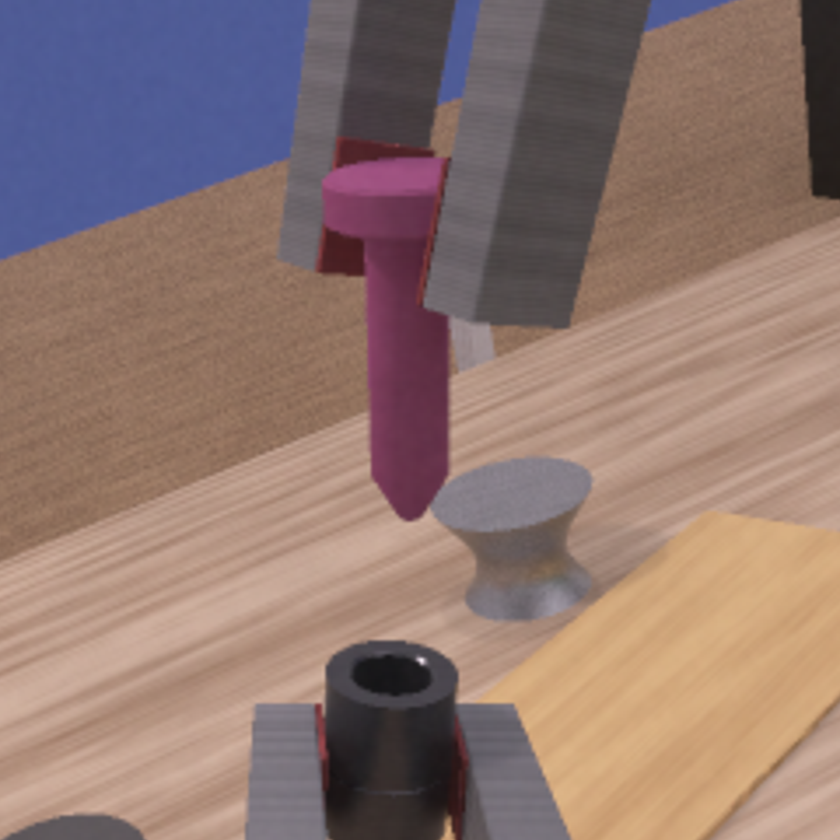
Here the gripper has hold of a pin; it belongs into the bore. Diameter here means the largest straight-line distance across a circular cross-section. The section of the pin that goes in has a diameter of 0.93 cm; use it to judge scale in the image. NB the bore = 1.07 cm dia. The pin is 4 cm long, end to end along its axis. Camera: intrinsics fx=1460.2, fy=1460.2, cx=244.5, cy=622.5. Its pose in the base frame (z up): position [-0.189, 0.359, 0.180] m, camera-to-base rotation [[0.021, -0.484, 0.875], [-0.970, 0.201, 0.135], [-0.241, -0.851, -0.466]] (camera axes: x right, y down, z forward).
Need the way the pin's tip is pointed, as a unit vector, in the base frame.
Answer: [-0.02, 0.18, -0.98]

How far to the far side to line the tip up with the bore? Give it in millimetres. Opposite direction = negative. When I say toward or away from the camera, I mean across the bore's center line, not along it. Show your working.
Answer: Tip at (410, 516), bore at (391, 672)
Gap along the axis ≈ 24.8 mm
Pushed straight in, it lands at (400, 691)
Its miss has a component of 18.6 px to the near side
Scale that way ≈ 3.98 px/mm
Offset = 18.6 / 3.98 = 4.7 mm
Answer: 4.7

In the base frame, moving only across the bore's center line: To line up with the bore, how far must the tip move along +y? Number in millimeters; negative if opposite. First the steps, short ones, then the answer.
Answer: Move right ≈ -1.2 mm, along [-0.10, -0.97, -0.24]
Move to the far side ≈ 4.7 mm, along [1.00, -0.10, -0.02]
y: -1.2 × -0.97 + 4.7 × -0.1 = 0.7 mm
Answer: 0.7

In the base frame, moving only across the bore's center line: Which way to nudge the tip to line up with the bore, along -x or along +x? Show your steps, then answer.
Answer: Move right ≈ -1.2 mm, along [-0.10, -0.97, -0.24]
Move to the far side ≈ 4.7 mm, along [1.00, -0.10, -0.02]
x: -1.2 × -0.1 + 4.7 × 1.0 = 4.8 mm
Answer: +x

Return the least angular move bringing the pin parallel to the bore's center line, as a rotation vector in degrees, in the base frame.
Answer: [4, -1, 0]

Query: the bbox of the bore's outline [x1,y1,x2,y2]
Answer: [351, 652, 432, 693]

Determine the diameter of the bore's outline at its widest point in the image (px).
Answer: 81

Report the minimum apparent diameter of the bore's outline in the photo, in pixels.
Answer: 41

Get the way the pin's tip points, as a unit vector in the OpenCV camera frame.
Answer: [0.07, 0.88, 0.47]

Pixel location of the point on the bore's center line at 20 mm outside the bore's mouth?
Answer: (399, 535)
